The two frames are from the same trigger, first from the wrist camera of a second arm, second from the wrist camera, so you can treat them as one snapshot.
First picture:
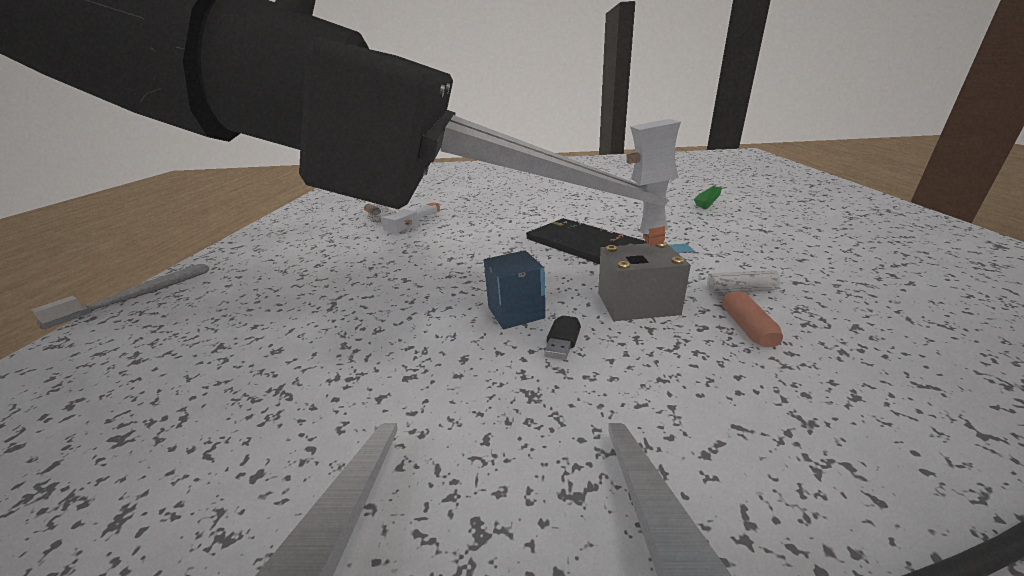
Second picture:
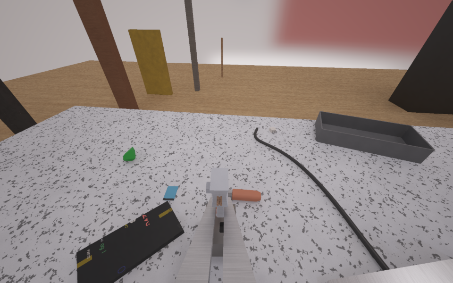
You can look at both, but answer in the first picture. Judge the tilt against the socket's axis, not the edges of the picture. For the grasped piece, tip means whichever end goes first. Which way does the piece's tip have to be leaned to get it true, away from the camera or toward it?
Toward
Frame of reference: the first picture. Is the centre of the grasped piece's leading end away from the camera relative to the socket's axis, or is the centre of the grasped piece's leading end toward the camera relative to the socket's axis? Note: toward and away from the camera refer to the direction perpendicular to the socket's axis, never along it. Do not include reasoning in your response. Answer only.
away
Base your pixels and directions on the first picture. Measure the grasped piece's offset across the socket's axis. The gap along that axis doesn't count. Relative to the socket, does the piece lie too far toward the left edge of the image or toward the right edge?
It lies too far toward the right edge.
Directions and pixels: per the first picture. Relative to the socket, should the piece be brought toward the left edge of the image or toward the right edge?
It should be brought toward the left edge.
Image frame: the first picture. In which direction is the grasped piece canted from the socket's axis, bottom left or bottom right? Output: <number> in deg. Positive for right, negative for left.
5.9
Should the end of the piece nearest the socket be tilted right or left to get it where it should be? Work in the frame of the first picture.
left
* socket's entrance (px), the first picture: (636, 259)
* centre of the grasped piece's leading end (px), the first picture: (653, 242)
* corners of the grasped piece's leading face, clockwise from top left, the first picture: (645, 241), (657, 239), (662, 243), (650, 245)
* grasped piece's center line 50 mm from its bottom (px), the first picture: (654, 159)
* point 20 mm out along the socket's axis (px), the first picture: (640, 228)
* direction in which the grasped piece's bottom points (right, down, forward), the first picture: [0.17, 0.85, 0.49]
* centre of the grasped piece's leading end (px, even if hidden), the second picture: (220, 213)
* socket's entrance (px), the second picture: (224, 227)
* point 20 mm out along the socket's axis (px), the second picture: (224, 217)
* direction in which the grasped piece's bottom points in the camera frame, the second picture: [-0.01, 0.72, 0.69]
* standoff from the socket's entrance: 8.5 mm
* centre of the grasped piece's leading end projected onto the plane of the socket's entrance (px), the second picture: (220, 217)
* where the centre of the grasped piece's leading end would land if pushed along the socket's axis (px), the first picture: (652, 255)
